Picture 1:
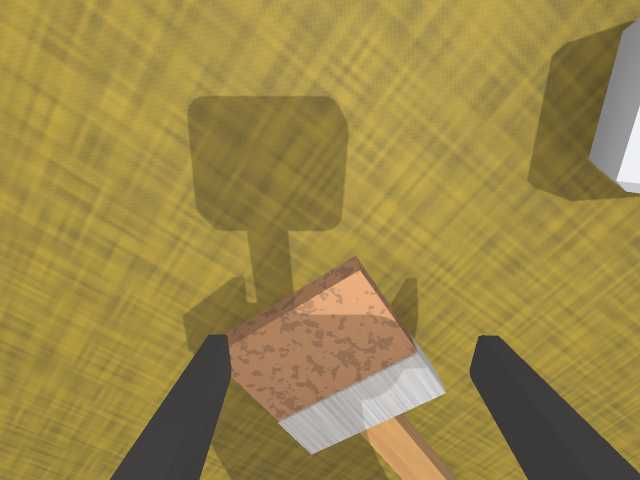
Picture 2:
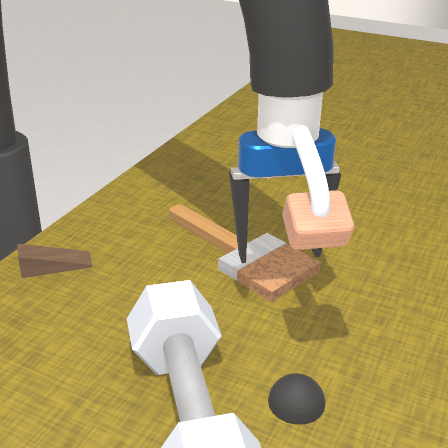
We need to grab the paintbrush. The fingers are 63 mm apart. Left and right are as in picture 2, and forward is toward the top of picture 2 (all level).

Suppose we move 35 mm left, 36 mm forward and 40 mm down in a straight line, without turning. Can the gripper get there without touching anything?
No
